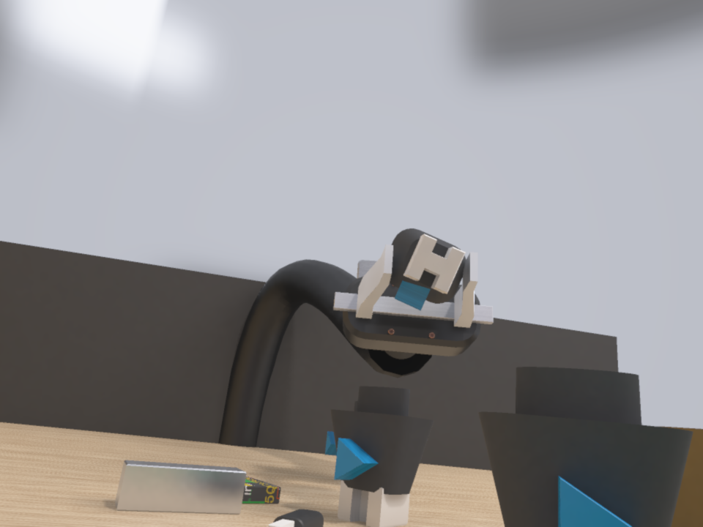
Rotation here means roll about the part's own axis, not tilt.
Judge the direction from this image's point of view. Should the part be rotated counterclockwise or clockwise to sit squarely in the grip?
counterclockwise
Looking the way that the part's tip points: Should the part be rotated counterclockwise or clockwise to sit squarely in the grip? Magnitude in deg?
clockwise, 19°
